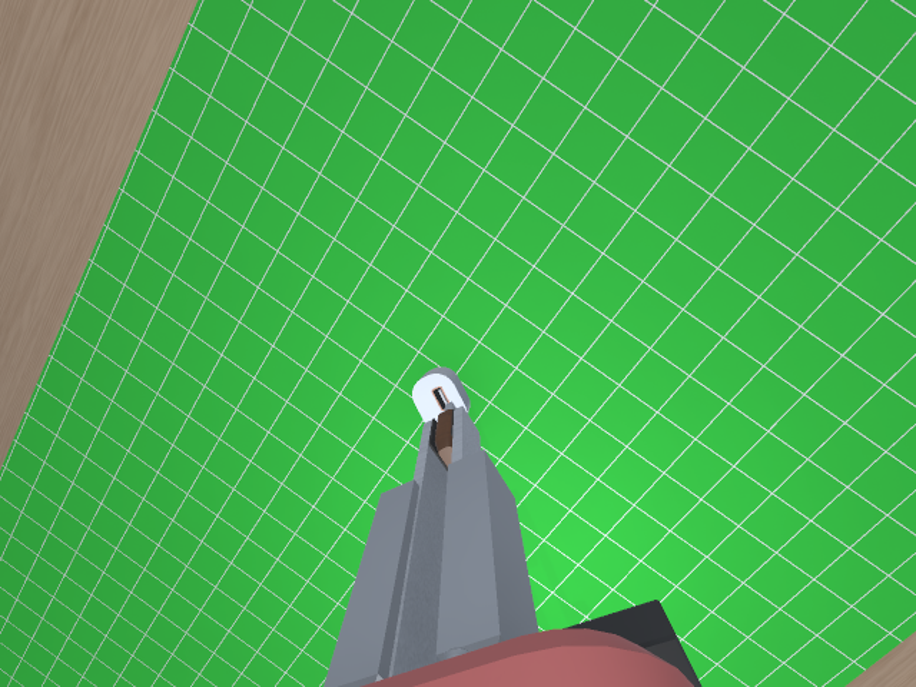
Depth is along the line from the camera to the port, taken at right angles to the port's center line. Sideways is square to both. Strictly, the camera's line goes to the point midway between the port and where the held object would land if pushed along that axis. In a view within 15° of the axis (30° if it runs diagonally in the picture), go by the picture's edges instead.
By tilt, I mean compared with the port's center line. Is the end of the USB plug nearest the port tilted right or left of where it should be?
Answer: left
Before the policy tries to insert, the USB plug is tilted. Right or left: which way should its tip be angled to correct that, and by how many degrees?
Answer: Right, 11.5 degrees
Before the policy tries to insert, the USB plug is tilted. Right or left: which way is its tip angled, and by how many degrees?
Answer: Left, 11.5 degrees
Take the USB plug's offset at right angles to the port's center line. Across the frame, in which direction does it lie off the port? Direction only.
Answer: right
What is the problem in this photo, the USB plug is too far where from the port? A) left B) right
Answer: B
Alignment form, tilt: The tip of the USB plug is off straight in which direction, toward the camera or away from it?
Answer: The tip is off straight by 8.9° toward the camera.
